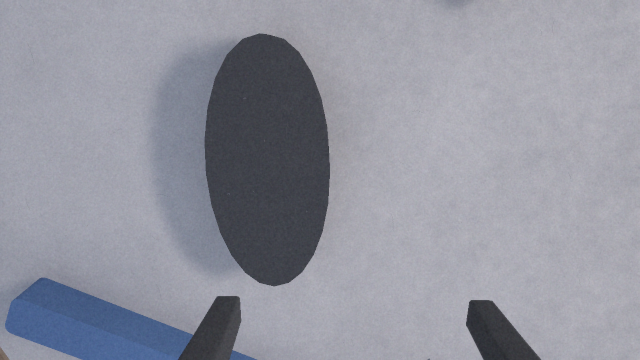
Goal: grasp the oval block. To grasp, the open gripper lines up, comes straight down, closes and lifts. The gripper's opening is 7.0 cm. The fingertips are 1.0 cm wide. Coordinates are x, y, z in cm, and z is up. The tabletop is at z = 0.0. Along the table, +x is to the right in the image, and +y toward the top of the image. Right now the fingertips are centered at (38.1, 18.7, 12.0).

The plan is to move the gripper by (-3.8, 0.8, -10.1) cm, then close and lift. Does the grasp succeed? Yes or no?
Yes

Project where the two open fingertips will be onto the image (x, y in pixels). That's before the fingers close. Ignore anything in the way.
(206, 179) and (336, 181)
